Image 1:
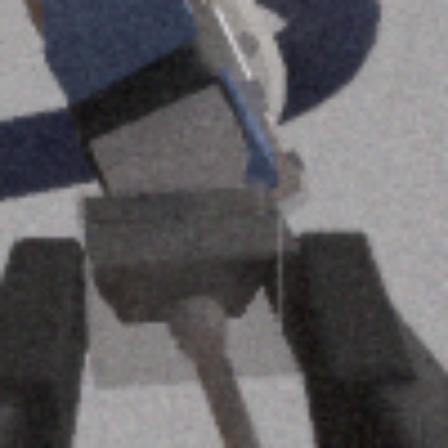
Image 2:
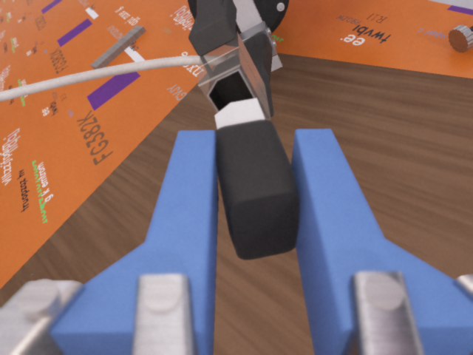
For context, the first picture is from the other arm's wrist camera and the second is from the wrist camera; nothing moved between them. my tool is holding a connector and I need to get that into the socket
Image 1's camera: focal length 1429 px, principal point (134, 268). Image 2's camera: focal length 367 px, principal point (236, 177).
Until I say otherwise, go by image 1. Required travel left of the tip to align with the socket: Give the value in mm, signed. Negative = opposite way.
4

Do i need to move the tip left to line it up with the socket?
Yes

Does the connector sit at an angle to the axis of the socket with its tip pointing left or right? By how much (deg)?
2° right

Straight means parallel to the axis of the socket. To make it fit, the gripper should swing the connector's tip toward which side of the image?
Left

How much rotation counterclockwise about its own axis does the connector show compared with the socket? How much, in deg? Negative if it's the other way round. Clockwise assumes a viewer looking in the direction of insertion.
-21

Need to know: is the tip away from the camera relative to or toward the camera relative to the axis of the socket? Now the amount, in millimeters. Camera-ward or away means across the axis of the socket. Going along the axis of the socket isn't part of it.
1 mm toward

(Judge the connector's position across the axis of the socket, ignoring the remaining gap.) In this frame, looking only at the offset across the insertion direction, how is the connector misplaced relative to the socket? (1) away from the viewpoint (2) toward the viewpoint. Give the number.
2

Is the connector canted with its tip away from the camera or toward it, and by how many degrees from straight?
Tip away from the camera, 7°
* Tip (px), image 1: (181, 176)
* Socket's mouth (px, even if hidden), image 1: (171, 241)
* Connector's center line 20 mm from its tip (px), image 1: (154, 119)
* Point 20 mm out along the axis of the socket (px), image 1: (154, 188)
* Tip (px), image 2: (238, 131)
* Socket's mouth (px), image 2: (236, 104)
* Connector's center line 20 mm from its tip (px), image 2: (253, 185)
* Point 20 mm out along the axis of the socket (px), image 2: (238, 145)
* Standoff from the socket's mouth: 19 mm
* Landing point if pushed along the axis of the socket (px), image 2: (235, 93)
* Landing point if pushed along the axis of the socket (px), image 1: (200, 226)
